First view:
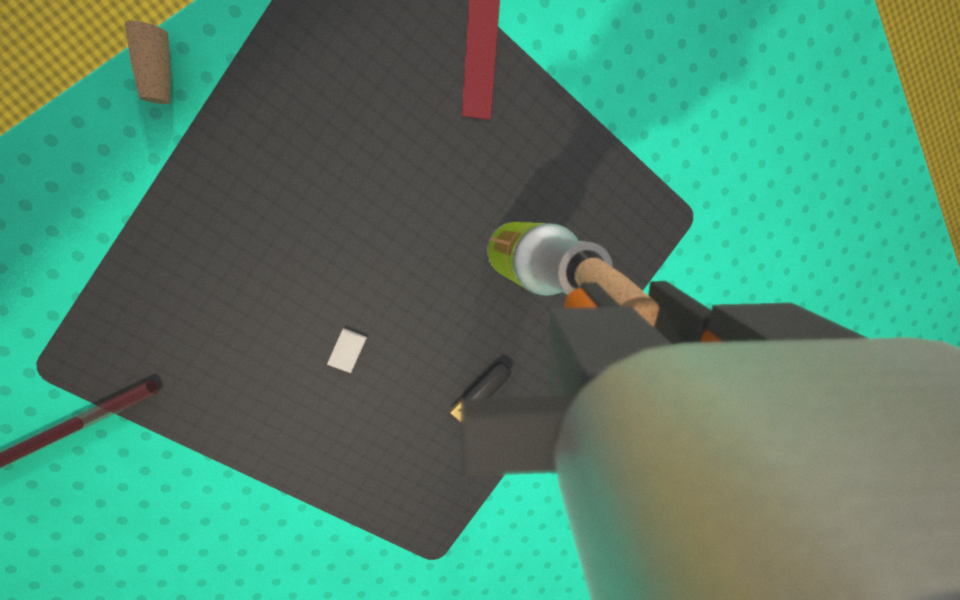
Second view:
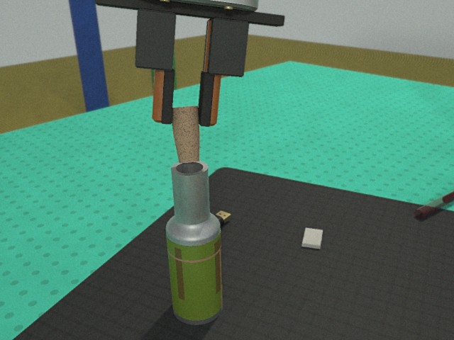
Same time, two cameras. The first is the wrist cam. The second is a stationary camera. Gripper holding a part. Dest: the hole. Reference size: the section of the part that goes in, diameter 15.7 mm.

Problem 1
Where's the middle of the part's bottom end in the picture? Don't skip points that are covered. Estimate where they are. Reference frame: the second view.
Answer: (189, 161)
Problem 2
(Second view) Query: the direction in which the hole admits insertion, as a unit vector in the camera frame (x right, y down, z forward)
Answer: [0.02, 0.91, 0.41]
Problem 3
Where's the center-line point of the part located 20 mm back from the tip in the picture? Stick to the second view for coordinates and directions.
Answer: (186, 128)
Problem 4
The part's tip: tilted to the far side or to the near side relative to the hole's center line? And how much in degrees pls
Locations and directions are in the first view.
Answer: 7° to the near side
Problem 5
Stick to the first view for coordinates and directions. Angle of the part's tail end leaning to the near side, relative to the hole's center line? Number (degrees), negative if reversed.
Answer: -7
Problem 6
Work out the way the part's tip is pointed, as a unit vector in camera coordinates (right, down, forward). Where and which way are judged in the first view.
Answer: [-0.18, -0.51, 0.84]
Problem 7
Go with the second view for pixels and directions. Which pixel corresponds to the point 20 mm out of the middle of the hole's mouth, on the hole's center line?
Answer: (187, 136)
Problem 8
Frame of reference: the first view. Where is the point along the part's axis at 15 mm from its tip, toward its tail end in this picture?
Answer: (608, 291)
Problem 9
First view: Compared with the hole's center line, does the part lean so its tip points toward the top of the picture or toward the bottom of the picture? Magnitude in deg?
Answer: 18° up
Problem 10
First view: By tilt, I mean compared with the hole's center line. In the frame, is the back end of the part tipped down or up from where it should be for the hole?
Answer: down
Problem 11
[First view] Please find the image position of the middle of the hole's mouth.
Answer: (585, 271)
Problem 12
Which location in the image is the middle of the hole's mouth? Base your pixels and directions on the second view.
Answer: (189, 167)
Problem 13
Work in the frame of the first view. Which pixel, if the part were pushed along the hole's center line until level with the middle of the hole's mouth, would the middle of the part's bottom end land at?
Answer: (585, 271)
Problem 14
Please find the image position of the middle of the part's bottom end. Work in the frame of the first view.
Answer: (590, 272)
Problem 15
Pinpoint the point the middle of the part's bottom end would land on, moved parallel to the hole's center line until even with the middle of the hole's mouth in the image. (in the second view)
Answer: (189, 167)
